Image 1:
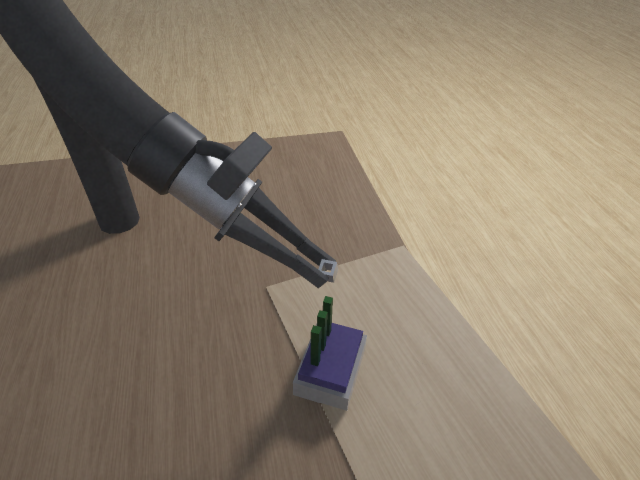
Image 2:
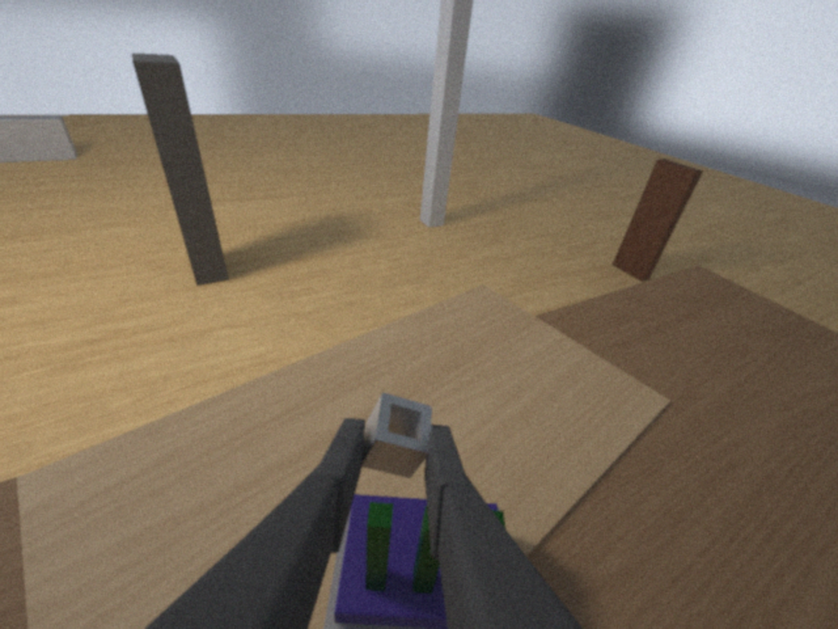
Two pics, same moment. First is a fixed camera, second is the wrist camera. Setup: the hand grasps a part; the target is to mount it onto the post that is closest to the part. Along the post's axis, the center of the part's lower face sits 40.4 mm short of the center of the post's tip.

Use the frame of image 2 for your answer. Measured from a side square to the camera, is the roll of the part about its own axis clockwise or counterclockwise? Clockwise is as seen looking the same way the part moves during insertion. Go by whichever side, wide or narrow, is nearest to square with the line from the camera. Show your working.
Across its leading end, its midline runs from (363, 442) to (412, 454)
Square to the camera, that would run from (366, 433) to (409, 463)
So it's rolled about 23° counterclockwise
=> Counterclockwise

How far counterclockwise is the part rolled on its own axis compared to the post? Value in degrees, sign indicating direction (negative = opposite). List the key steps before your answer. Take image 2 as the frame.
Across its leading end, its midline runs from (363, 442) to (412, 454)
Matched to the post, that would run from (363, 442) to (412, 454)
So it's rolled about 0°
=> 0

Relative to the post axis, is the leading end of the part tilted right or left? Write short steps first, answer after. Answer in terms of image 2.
Leading end at (388, 448)
10 mm back along its center line: (399, 431)
If it were straight, that would be at (389, 428)
The difference has a component of 9.9 px right
At about 3.4 px/mm, that's 9.9 / 3.4 = 2.9 mm
Its top leans asin(2.9 / 10) = 17° that way, so its leading end points left
=> Left

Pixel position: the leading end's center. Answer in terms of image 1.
(328, 274)

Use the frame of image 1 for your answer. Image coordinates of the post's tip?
(328, 299)

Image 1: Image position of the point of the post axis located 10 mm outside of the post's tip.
(328, 293)

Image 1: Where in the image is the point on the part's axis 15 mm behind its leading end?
(327, 267)

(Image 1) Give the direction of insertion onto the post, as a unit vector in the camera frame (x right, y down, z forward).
[-0.02, 0.74, 0.67]

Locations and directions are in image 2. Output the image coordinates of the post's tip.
(380, 514)

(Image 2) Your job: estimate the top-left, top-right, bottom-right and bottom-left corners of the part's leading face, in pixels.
(366, 420), (413, 432), (411, 479), (358, 466)

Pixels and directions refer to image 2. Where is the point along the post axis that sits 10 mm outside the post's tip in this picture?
(381, 500)

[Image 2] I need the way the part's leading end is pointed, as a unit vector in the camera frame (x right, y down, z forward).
[-0.38, 0.70, 0.60]

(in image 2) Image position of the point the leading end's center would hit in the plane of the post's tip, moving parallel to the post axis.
(383, 514)

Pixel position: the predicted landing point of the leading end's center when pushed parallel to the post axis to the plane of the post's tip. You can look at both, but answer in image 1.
(327, 300)

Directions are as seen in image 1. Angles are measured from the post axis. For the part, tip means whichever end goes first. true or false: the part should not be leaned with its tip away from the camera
true

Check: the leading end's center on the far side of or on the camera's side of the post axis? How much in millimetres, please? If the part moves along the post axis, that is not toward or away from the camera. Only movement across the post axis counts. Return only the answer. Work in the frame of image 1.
Camera's side, 1.1 mm

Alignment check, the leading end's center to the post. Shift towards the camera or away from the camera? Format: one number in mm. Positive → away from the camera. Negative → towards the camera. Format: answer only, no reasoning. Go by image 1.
1.1
